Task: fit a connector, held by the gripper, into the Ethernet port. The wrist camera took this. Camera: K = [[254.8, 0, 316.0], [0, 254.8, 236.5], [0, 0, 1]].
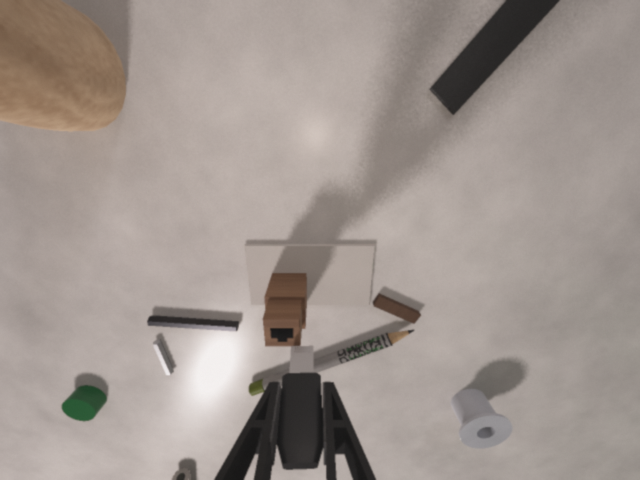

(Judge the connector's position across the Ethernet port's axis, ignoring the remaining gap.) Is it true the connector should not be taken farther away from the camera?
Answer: Yes
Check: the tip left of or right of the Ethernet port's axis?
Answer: right
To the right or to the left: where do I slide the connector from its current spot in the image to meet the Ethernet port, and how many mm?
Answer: To the left, 12 mm
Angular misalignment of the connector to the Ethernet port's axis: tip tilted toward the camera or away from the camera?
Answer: toward
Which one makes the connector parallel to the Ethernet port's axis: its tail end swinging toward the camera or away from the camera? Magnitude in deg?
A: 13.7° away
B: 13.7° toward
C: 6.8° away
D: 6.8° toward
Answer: B
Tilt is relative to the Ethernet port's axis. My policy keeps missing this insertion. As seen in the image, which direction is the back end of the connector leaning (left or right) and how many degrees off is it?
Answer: Right, 3.4 degrees
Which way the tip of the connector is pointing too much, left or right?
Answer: It points too much to the left.
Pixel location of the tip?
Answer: [302, 349]
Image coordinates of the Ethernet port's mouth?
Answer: [282, 333]
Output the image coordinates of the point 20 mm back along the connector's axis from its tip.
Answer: [301, 389]
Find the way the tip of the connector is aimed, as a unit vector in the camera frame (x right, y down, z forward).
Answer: [-0.03, -0.58, 0.81]
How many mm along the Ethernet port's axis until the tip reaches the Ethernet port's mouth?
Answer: 1 mm
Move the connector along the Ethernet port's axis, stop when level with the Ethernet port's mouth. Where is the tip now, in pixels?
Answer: [302, 347]
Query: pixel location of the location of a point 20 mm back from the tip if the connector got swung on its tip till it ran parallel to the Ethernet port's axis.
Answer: [300, 383]
